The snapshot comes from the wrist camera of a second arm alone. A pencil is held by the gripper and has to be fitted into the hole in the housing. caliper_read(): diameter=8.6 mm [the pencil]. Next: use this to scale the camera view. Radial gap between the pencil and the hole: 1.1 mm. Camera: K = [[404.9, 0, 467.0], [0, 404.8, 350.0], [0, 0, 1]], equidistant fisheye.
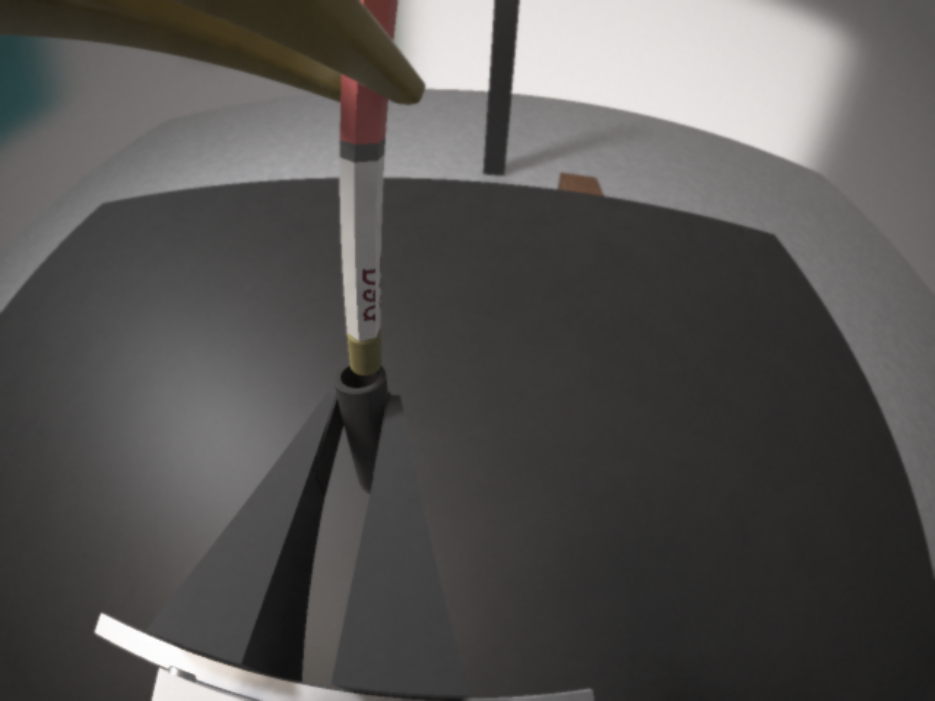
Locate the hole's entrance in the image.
[359, 375]

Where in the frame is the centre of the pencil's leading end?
[365, 365]

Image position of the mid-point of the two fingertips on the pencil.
[383, 95]

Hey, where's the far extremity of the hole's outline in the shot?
[357, 363]

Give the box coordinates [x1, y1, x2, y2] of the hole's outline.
[340, 363, 379, 388]

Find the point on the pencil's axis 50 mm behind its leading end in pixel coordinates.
[361, 193]

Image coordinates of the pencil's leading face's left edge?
[353, 367]

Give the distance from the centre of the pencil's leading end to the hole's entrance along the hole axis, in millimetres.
1.4 mm

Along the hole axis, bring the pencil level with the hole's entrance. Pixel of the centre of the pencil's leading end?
[366, 369]

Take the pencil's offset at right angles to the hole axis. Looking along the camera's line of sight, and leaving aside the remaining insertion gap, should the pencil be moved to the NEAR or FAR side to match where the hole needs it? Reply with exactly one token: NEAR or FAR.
NEAR

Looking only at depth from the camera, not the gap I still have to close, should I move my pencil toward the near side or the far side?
Toward the near side.

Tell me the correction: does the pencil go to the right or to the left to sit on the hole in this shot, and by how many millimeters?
To the left, 2.1 millimeters

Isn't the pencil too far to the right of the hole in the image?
Yes

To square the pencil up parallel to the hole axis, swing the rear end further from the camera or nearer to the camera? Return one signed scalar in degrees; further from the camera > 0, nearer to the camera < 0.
11

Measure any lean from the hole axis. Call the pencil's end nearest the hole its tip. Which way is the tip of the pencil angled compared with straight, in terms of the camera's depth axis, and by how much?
Away from the camera, 11°
